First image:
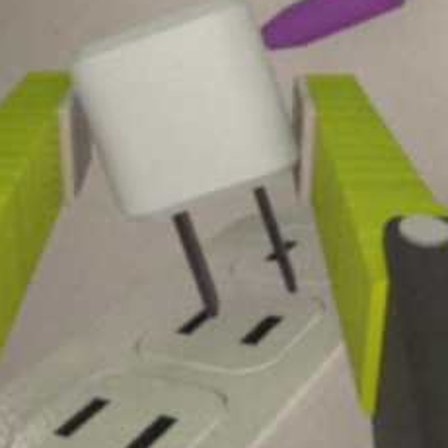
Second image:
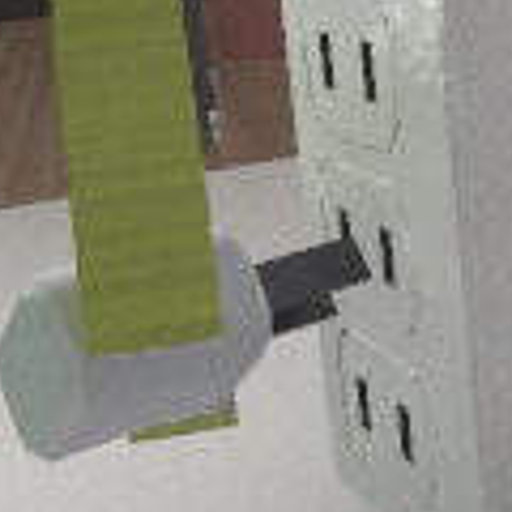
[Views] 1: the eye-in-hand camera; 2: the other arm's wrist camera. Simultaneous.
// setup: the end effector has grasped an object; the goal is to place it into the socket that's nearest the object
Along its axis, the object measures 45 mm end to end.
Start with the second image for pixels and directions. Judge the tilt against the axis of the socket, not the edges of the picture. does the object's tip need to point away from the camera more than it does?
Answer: no
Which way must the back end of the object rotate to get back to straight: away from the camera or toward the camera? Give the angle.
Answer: Away from the camera, 6°
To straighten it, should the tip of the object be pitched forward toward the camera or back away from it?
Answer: The tip should be pitched forward toward the camera.
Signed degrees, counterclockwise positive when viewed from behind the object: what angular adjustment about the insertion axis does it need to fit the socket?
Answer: -37
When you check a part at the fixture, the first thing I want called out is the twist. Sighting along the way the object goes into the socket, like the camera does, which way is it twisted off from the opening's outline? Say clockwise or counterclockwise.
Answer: counterclockwise
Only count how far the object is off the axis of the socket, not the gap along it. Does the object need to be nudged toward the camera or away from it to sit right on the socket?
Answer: Toward it
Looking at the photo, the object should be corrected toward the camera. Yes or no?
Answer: Yes
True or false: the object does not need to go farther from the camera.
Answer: True
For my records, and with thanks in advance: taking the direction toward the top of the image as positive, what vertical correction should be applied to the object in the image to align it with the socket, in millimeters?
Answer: +3 mm
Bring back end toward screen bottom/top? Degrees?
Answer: Toward screen top, 3°
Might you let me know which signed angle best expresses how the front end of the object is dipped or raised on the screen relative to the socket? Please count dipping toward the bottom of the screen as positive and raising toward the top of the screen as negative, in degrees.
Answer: -3°
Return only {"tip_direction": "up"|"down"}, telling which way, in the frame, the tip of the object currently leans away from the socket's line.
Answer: {"tip_direction": "up"}
